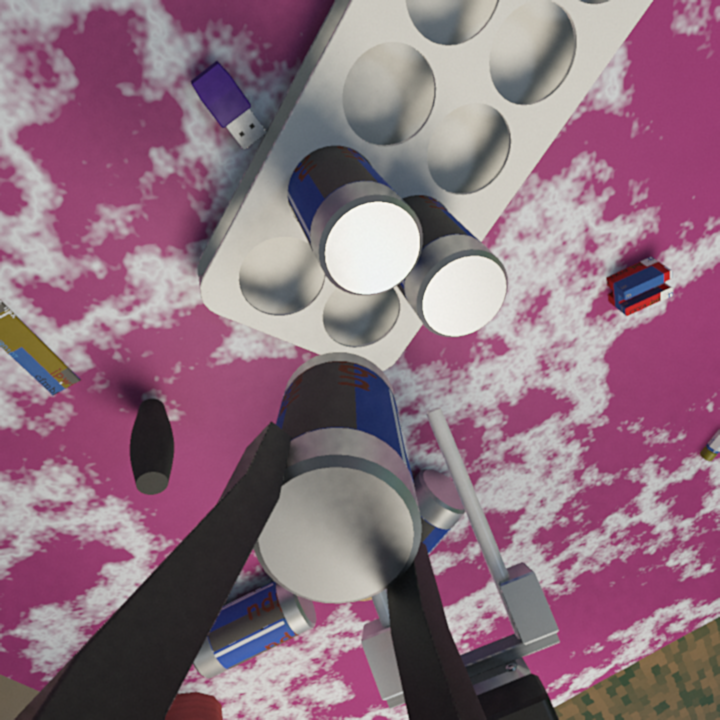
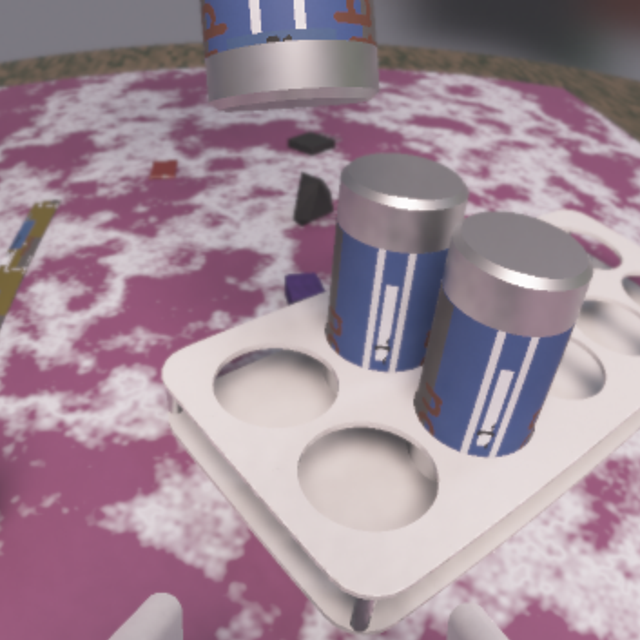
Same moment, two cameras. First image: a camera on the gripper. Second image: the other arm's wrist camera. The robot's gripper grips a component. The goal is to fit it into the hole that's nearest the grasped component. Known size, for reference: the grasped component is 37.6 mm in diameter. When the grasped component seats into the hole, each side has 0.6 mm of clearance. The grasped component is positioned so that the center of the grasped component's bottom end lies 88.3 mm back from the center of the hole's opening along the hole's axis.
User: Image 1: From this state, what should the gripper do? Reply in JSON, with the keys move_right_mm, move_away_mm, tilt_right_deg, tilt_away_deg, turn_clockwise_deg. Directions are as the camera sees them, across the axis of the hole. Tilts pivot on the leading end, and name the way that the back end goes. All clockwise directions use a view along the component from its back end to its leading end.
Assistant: {"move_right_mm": -2.7, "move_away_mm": -5.1, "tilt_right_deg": 8, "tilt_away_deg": 20, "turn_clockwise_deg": 0}
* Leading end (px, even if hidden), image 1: [339, 403]
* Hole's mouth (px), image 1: [282, 277]
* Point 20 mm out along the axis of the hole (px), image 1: [290, 299]
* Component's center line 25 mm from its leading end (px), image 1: [338, 434]
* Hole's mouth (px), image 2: [275, 382]
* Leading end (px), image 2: [294, 104]
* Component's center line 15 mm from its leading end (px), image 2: [289, 39]
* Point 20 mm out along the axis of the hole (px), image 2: [277, 330]
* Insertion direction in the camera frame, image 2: [-0.05, 0.69, 0.72]
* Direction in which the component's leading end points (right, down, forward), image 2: [0.07, 0.90, 0.43]
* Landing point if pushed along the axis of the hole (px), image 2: [282, 394]
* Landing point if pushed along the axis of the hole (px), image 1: [292, 285]
